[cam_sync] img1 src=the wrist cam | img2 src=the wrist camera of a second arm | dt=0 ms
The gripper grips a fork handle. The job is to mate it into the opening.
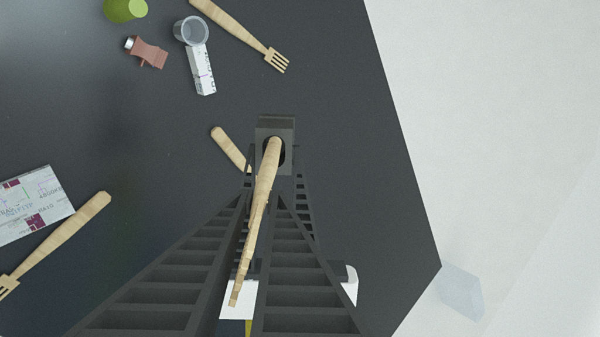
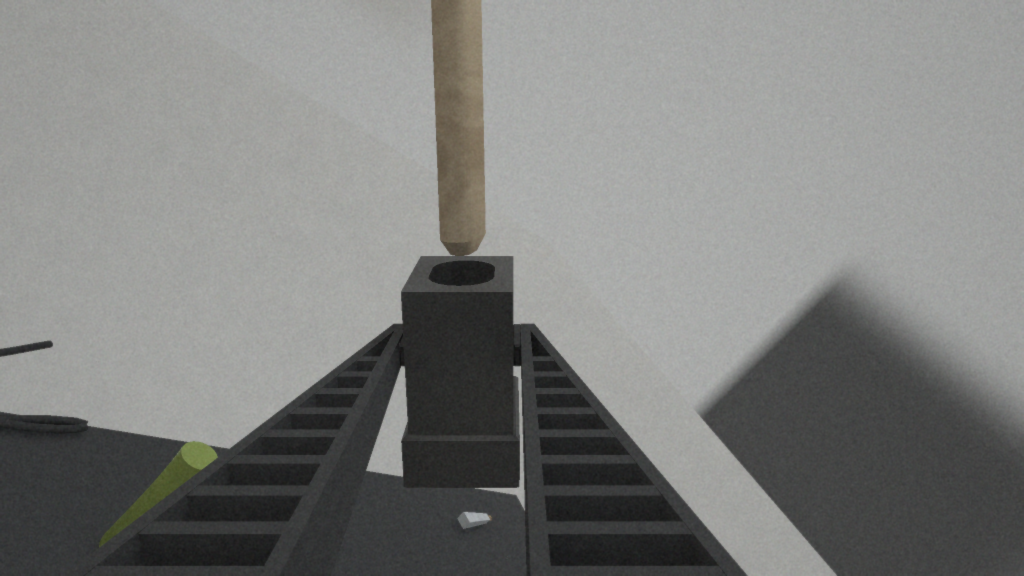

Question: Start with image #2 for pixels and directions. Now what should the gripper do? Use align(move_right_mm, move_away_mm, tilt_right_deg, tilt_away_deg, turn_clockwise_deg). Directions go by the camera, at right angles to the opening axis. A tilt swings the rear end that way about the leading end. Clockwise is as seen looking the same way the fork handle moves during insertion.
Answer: align(-0.4, -4.7, 0, -1, -17)

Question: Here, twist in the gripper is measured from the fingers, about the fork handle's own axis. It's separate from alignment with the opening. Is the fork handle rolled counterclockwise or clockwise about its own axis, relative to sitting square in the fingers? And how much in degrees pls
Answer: 17° clockwise

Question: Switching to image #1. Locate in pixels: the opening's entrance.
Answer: (273, 152)

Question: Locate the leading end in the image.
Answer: (273, 146)

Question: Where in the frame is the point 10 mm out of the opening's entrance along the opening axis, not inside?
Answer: (272, 156)

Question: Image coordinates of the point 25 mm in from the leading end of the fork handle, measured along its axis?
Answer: (271, 156)

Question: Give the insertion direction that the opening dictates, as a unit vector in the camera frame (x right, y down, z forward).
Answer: [-0.02, -0.31, 0.95]

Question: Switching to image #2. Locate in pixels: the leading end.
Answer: (463, 251)

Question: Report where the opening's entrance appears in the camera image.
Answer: (462, 272)

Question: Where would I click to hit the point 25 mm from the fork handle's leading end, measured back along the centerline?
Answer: (461, 151)

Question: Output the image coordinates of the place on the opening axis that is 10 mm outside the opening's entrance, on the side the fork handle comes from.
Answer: (461, 232)

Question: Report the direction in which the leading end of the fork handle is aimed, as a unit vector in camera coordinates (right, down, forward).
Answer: [0.01, 0.96, 0.27]

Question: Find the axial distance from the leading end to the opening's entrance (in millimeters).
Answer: 4.1

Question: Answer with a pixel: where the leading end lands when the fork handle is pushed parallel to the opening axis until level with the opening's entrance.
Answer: (464, 267)

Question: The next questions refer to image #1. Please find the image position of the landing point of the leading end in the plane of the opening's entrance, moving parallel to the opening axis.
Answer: (273, 145)
